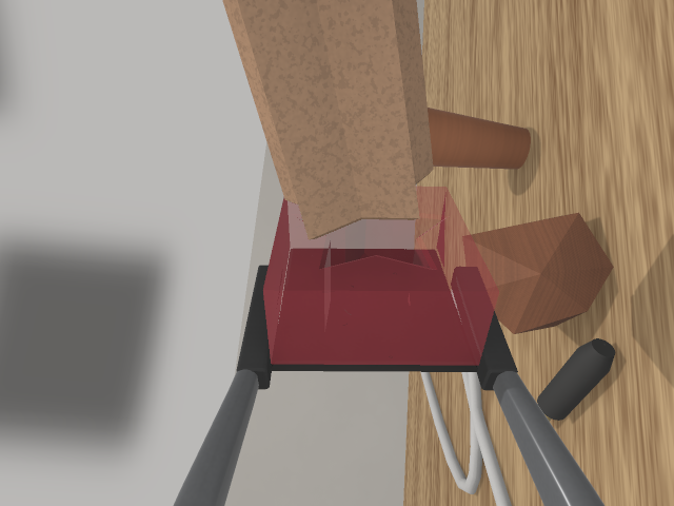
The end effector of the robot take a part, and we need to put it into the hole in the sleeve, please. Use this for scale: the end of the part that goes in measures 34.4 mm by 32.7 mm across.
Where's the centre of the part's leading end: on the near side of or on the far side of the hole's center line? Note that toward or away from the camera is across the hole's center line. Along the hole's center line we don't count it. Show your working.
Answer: Tip at (360, 199), hole at (372, 228)
Gap along the axis ≈ 13.0 mm
Pushed straight in, it lands at (357, 249)
Its miss has a component of 22.2 px to the near side
Scale that way ≈ 2.15 px/mm
Offset = 22.2 / 2.15 = 10.3 mm
=> Near side
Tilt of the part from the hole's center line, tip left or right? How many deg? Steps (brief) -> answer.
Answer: Tip at (360, 199)
30 mm back along its center line: (329, 52)
If it were straight, that would be at (366, 48)
The difference has a component of 37.1 px left
At about 5.55 px/mm, that's 37.1 / 5.55 = 6.7 mm
Its back end leans asin(6.7 / 30) = 13° that way, so its tip points right
=> 13° right
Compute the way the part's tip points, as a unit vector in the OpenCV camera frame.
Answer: [0.21, 0.82, 0.53]
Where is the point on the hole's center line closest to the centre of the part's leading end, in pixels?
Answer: (375, 180)
